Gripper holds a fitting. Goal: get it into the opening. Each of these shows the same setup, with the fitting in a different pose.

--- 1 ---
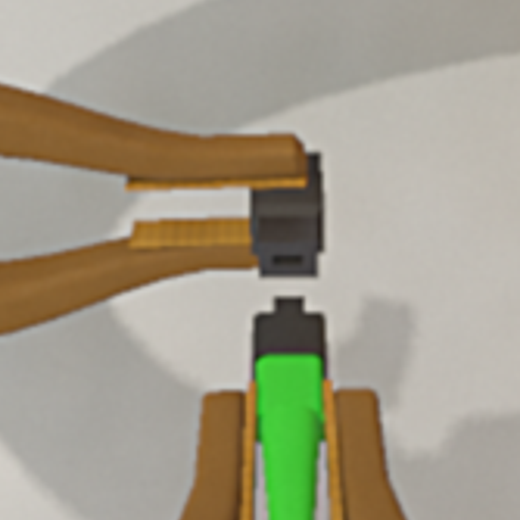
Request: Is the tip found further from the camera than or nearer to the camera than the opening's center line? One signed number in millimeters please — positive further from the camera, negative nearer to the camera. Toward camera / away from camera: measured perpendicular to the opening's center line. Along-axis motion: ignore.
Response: 0.0
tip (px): [288, 300]
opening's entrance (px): [288, 260]
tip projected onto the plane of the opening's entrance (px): [288, 260]
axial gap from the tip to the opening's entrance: 11.9 mm

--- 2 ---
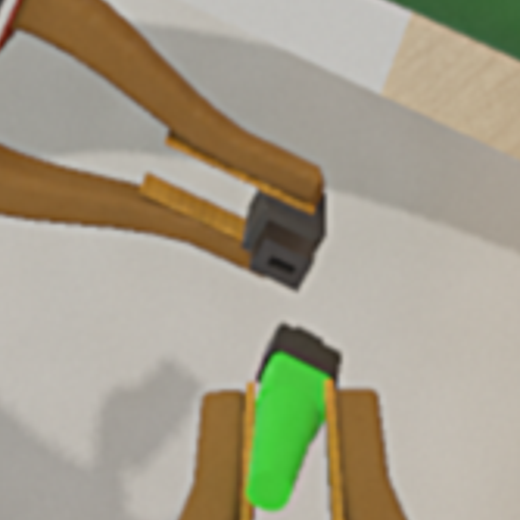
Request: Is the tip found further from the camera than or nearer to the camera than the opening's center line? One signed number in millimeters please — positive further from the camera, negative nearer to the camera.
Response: -1.8
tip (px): [308, 336]
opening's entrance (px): [281, 266]
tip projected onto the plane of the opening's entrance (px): [310, 258]
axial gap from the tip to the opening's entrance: 27.9 mm

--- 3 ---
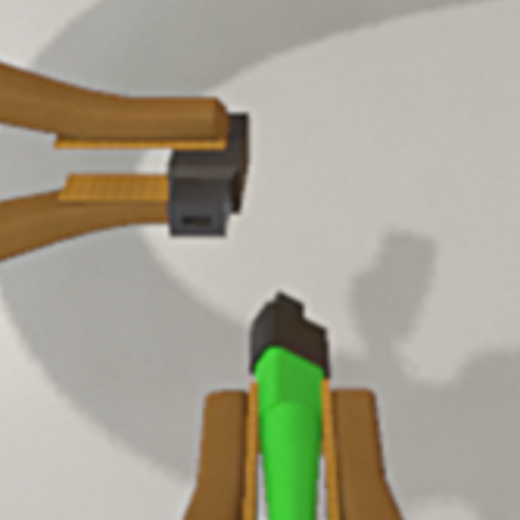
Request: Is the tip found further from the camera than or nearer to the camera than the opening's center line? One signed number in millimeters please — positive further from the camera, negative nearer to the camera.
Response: -3.1
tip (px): [288, 300]
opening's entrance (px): [196, 221]
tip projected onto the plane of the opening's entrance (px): [296, 222]
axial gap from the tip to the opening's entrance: 22.1 mm

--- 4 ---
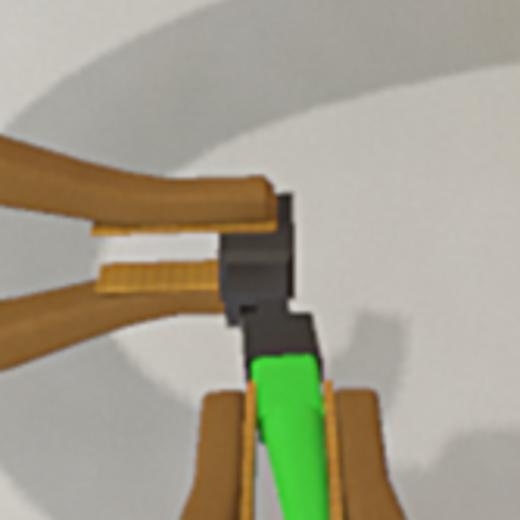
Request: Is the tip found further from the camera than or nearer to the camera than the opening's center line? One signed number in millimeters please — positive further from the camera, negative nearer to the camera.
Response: -4.2
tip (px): [272, 302]
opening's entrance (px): [256, 310]
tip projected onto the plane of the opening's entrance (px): [273, 287]
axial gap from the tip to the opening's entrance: 4.4 mm
